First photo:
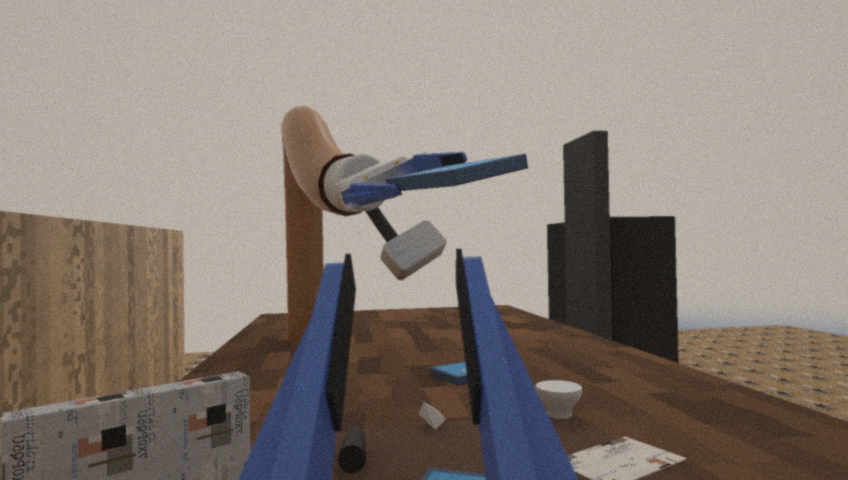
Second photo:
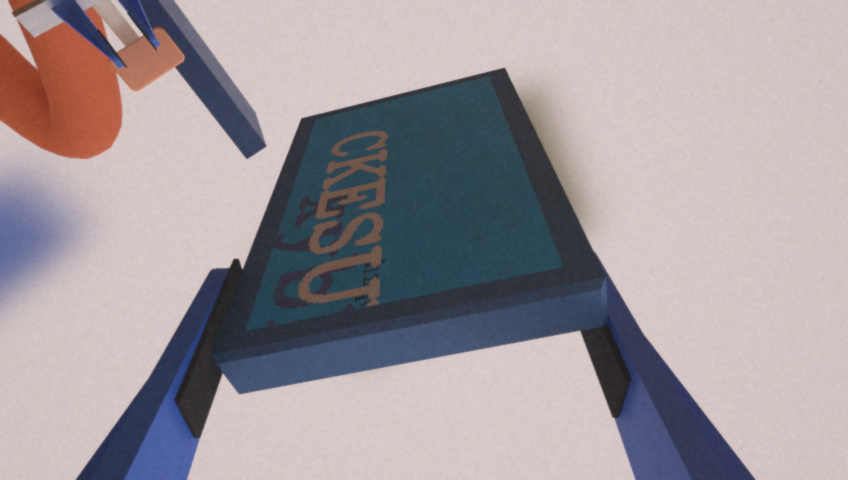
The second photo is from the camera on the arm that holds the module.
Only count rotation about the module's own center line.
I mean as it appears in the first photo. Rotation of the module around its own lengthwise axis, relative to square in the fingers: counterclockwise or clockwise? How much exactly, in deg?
clockwise, 12°
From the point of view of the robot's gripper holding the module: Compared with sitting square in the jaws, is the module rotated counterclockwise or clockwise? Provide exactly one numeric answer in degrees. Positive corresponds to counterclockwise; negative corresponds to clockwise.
12
